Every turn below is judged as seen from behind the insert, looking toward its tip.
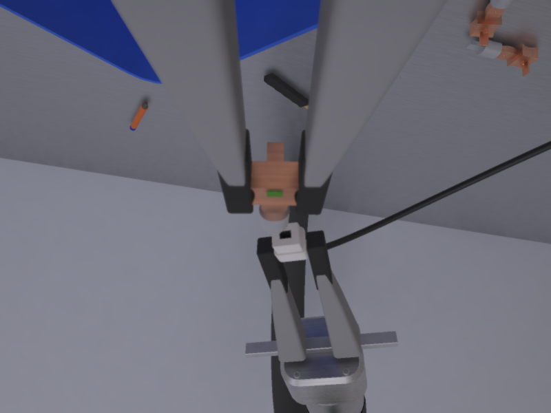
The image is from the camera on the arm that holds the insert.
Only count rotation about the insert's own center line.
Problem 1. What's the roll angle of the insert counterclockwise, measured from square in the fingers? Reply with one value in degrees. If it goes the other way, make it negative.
0.0
